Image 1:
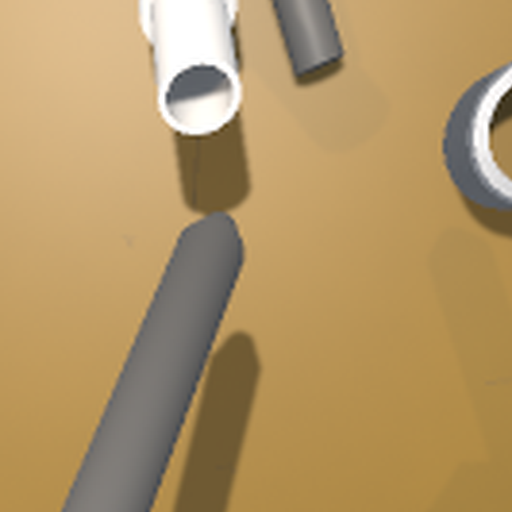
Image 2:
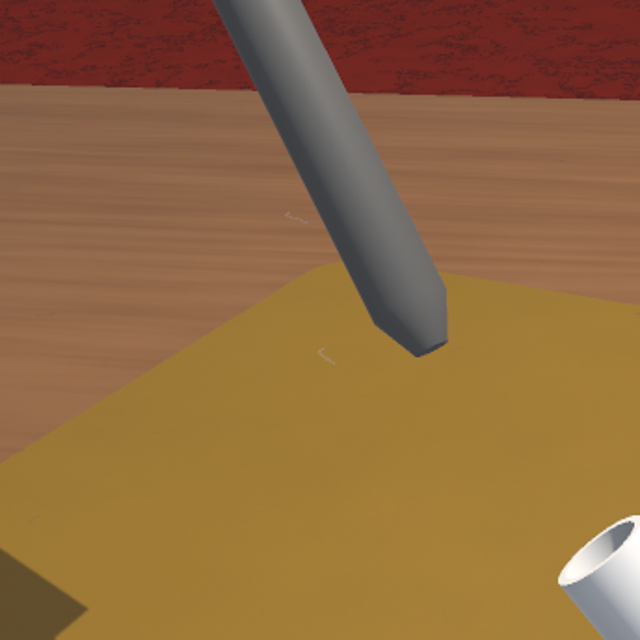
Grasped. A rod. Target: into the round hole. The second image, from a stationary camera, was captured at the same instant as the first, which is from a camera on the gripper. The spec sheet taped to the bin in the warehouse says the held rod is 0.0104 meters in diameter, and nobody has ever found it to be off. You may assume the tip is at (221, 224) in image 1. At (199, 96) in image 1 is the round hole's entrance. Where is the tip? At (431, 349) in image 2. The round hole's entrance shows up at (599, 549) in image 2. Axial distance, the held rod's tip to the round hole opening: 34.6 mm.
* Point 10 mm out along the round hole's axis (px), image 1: (204, 130)
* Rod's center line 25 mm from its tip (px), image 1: (177, 334)
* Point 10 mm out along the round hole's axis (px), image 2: (553, 492)
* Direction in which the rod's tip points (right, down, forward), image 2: [0.45, 0.89, -0.11]
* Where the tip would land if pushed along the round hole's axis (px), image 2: (596, 553)
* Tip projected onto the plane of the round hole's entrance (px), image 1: (203, 97)
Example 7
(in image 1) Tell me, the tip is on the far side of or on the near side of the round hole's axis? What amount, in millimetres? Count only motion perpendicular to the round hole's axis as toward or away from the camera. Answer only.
0.3 mm to the far side
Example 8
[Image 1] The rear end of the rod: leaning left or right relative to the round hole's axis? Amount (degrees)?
19 degrees left
